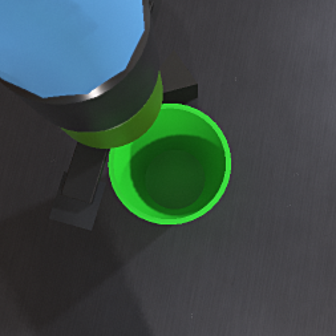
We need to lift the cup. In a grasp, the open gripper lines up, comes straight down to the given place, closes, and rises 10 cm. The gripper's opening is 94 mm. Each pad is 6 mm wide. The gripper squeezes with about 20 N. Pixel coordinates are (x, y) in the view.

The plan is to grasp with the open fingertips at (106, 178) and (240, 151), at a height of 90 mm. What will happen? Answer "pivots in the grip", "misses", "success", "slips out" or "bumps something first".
success
